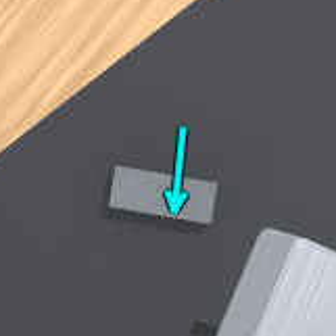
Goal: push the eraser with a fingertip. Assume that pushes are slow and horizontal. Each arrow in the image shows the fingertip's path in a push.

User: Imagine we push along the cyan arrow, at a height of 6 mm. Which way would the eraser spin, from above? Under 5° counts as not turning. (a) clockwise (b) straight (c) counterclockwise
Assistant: a
